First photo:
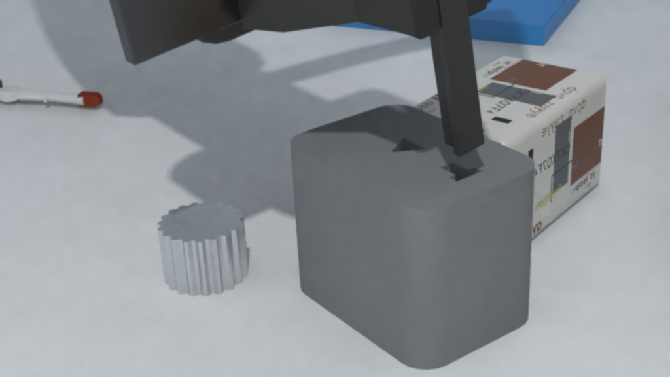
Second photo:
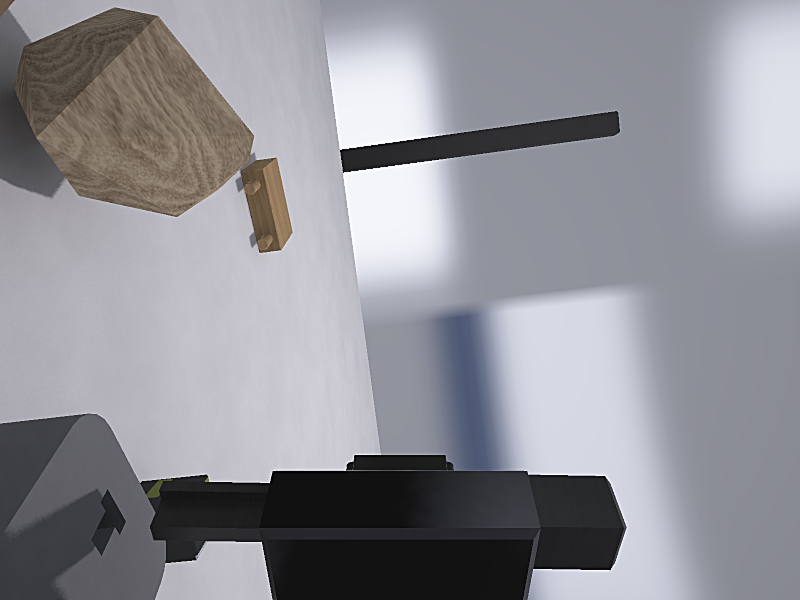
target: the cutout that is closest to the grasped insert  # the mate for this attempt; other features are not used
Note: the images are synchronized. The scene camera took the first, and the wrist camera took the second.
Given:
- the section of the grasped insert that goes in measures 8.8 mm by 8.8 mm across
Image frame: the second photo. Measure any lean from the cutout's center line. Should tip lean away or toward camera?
away
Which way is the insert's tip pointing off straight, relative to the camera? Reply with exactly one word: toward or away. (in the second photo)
toward
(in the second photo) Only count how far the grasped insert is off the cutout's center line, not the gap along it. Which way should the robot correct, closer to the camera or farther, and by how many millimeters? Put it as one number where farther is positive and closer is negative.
-3 mm
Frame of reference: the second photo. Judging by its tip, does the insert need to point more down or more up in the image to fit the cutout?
down
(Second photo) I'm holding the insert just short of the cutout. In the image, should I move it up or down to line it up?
down
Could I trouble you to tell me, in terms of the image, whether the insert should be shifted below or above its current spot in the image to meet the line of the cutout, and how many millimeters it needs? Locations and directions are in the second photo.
Below, 1 mm
